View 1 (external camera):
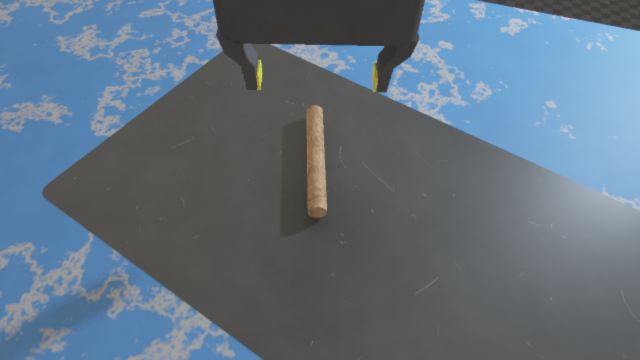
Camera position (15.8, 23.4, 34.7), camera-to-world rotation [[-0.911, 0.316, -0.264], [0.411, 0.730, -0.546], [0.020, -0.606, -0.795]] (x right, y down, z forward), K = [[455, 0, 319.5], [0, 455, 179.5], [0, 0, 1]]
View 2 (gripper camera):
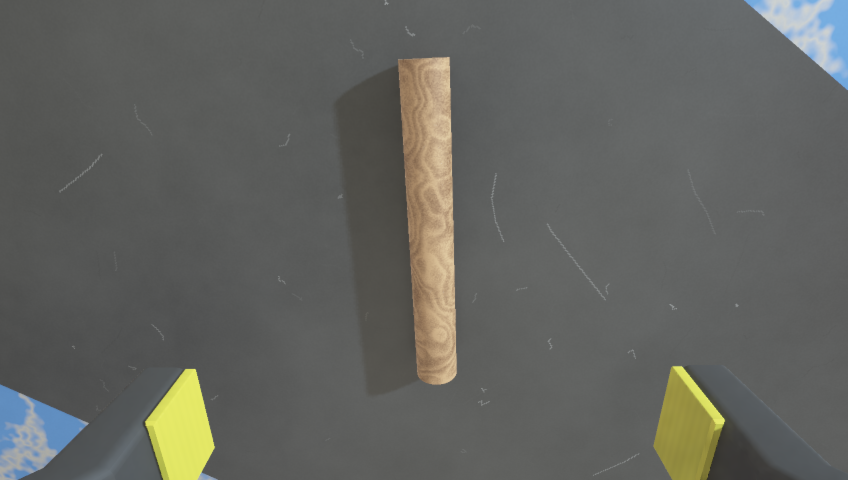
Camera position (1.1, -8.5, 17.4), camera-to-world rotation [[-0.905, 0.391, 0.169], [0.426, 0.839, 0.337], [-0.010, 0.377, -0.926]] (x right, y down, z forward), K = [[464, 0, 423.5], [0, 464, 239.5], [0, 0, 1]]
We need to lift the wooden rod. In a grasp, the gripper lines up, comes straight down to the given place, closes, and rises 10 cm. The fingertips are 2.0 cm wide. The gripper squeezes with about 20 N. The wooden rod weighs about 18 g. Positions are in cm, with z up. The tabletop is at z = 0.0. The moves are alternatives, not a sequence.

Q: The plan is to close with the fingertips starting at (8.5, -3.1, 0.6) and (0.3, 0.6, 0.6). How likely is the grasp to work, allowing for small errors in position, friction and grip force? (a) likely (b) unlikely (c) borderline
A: a

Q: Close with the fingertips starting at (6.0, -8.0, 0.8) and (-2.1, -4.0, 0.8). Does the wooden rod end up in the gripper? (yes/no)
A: yes

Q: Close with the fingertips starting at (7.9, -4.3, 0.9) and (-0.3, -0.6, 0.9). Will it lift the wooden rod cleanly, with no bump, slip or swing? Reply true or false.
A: true

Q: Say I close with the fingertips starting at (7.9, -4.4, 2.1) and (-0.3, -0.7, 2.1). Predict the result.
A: The fingers miss it, and close on air.

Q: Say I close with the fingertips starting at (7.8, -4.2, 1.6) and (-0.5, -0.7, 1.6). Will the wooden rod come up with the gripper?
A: No

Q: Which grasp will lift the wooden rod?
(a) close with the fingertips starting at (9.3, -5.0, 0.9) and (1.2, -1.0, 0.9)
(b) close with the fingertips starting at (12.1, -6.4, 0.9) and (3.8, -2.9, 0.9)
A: (a)

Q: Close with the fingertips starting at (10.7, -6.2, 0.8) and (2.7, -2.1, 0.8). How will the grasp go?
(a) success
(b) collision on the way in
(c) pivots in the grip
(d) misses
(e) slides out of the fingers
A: a
